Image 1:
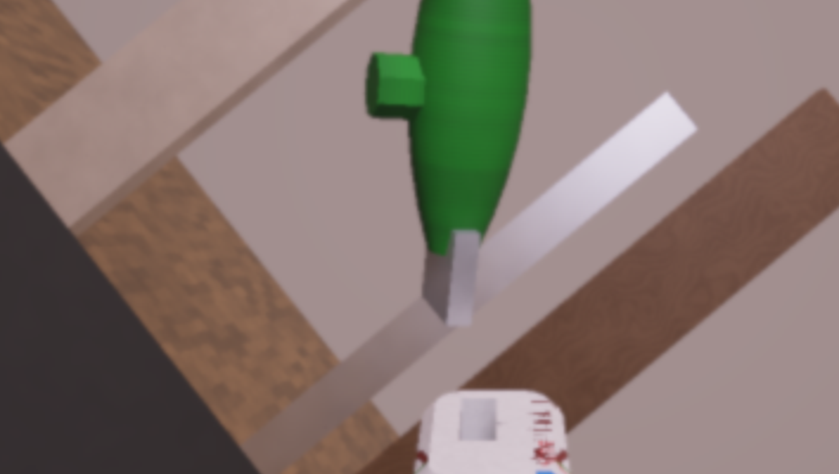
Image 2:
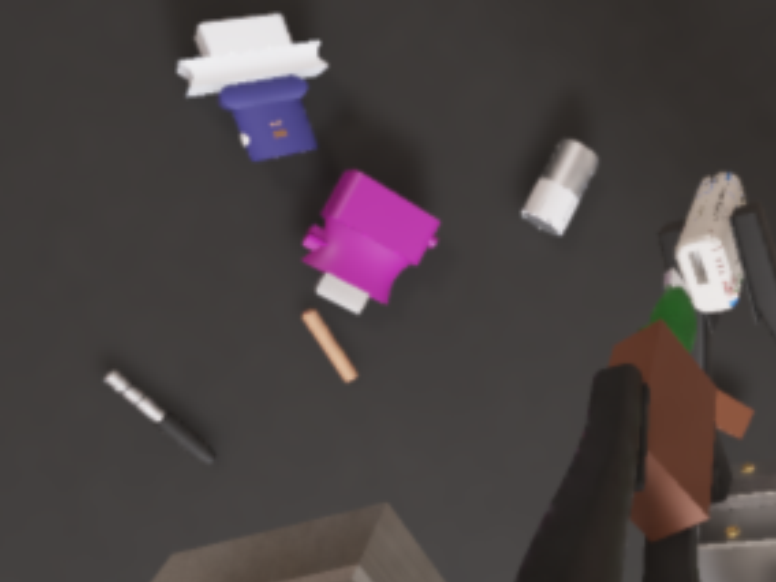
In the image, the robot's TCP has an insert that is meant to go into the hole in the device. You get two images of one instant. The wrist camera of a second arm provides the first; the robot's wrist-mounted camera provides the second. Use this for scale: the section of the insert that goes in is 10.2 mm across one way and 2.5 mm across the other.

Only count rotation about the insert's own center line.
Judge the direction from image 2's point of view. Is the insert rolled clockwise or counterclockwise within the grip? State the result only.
counterclockwise
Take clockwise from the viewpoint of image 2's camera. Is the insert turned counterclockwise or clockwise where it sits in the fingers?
counterclockwise
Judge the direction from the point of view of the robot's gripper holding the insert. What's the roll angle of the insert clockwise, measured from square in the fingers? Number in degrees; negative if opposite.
-18
